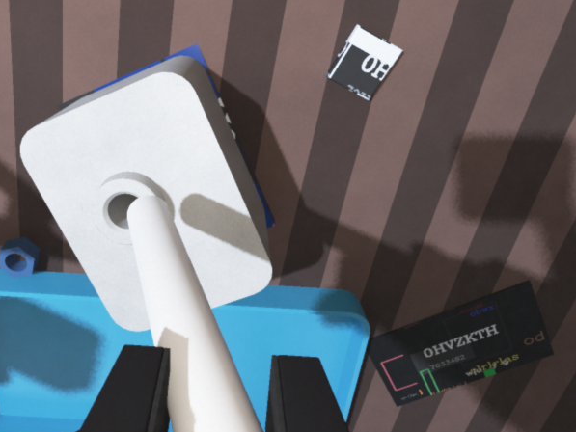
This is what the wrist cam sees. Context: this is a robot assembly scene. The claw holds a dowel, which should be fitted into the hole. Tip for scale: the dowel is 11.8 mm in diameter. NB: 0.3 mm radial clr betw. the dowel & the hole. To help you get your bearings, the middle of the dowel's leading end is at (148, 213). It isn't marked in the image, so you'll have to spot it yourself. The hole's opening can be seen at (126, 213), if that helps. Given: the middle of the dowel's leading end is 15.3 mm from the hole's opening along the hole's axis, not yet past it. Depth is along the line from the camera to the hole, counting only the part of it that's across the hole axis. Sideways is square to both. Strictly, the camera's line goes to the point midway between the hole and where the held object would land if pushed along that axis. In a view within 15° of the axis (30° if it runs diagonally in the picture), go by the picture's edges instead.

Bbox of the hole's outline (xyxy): [106, 195, 145, 230]
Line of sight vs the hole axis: 27.4 deg
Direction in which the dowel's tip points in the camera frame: [-0.24, -0.31, 0.92]
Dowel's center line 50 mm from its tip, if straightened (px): (100, 325)
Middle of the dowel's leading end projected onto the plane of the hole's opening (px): (156, 193)
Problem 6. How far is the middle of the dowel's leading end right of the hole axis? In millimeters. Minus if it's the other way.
5.9
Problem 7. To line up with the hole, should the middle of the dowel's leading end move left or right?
Left
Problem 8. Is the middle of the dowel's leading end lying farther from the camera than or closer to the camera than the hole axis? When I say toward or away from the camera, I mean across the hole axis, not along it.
Closer
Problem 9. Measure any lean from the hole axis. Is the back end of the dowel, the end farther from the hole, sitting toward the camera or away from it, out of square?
Toward the camera
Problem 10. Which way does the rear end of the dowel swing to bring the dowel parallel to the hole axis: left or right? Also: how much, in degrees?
Left, 15.3 deg
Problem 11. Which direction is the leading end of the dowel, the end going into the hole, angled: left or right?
left
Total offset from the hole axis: 12.2 mm
